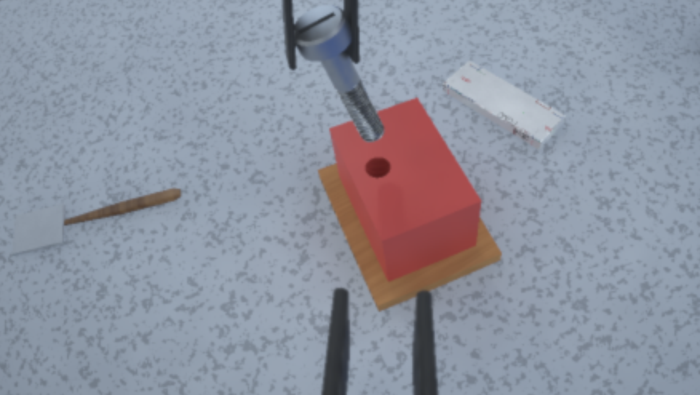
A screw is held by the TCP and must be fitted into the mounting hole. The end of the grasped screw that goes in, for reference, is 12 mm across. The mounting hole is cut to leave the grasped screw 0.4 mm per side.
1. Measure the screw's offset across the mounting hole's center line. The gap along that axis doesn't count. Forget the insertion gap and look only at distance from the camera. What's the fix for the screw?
Move it toward the camera.

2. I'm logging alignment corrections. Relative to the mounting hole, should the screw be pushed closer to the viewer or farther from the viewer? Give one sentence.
It should be pushed closer to the viewer.

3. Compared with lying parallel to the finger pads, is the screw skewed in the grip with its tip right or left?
right

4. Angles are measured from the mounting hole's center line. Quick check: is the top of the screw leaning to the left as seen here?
Yes.

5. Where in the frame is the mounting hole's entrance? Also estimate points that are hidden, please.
(377, 167)

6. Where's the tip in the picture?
(373, 132)

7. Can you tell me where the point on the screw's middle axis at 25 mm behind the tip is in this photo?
(355, 98)

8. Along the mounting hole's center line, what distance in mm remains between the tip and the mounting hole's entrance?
24.4 mm

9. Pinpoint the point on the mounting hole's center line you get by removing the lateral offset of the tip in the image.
(374, 136)

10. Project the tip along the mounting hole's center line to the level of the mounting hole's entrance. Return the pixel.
(377, 163)
